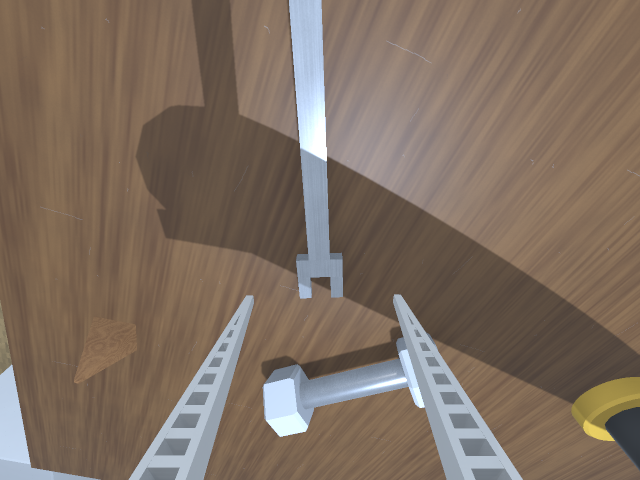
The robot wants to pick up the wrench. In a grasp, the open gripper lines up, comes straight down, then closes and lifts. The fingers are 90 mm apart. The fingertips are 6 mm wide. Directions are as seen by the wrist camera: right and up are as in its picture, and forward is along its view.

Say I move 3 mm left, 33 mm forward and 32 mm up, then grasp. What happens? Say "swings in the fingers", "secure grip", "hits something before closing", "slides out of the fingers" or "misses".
secure grip
